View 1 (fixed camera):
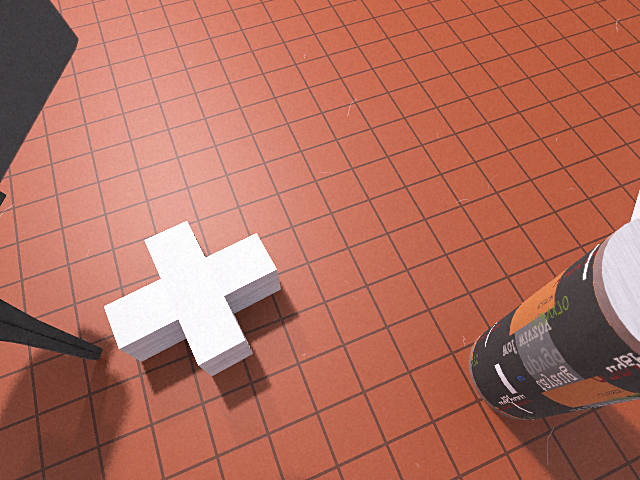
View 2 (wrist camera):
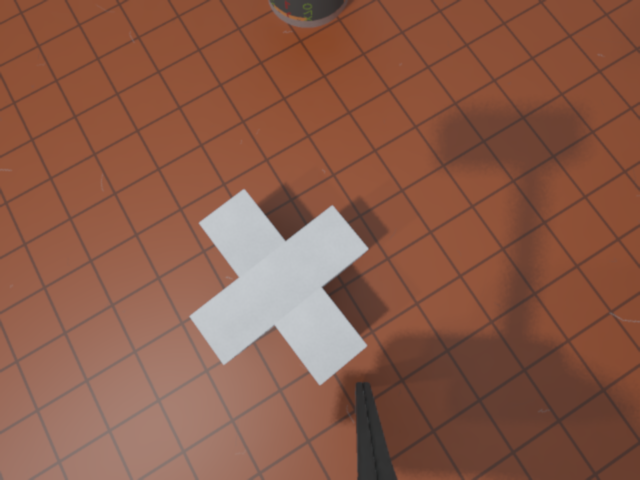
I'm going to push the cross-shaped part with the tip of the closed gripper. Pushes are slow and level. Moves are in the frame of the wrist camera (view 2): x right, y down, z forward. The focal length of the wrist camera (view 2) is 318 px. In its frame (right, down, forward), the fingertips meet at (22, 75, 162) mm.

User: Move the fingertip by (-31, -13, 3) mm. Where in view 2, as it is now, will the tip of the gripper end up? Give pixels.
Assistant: (302, 359)

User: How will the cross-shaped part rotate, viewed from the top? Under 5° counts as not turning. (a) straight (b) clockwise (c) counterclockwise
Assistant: b

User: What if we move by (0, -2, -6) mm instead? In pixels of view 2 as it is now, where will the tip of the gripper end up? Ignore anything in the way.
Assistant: (364, 387)
